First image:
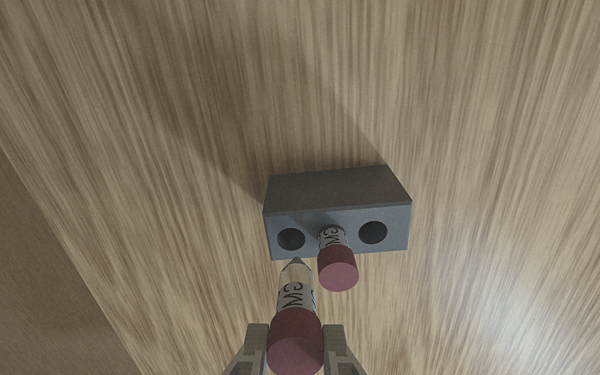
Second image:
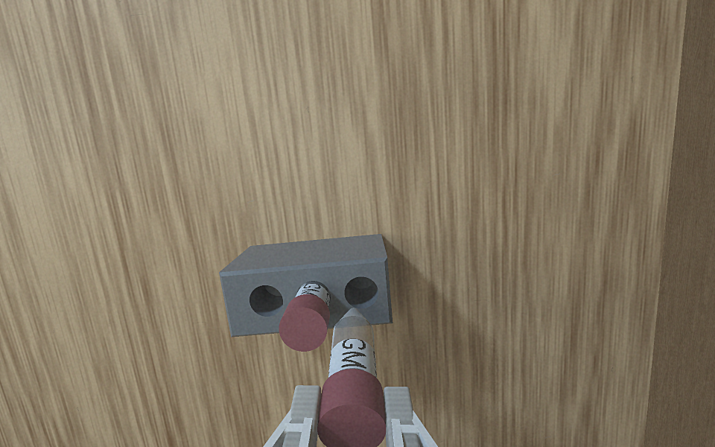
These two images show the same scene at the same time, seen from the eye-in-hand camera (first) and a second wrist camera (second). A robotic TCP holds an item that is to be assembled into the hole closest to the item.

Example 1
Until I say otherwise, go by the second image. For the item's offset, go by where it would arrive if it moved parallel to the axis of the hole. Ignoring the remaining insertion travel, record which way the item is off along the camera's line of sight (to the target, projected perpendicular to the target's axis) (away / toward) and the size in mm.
Away, 1 mm
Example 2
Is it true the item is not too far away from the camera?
No
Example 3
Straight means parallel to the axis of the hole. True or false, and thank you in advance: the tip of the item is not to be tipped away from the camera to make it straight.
False
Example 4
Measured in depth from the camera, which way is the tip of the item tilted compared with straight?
Toward the camera
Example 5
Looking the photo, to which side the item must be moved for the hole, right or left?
Right
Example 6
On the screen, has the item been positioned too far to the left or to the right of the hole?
It has been positioned too far to the left.
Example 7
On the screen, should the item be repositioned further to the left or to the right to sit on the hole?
It should be repositioned further to the right.
